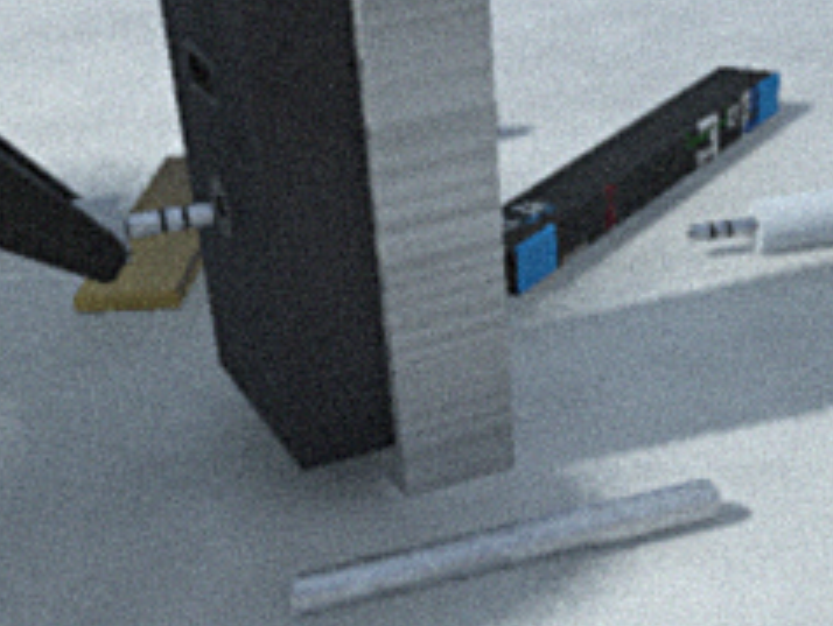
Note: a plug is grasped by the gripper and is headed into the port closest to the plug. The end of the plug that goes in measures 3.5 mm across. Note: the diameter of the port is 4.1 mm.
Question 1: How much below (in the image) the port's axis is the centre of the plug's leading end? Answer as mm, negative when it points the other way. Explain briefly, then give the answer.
Tip at [215, 212], port at [221, 206]
Gap along the axis ≈ 1.6 mm
Pushed straight in, it lands at [225, 210]
Its miss has a component of 4.5 px down in the image
Scale that way ≈ 6.67 px/mm
Offset = 4.5 / 6.67 = 0.7 mm
So: 0.7
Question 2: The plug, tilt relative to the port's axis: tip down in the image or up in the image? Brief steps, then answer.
Tip at [215, 212]
10 mm back along its center line: [151, 222]
If it were straight, that would be at [153, 226]
The difference has a component of 4.1 px up in the image
At about 6.75 px/mm, that's 4.1 / 6.75 = 0.6 mm
Its rear end leans asin(0.6 / 10) = 3° that way, so its tip points down in the image
So: down
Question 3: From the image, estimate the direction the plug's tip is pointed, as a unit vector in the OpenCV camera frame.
[0.98, -0.18, 0.09]
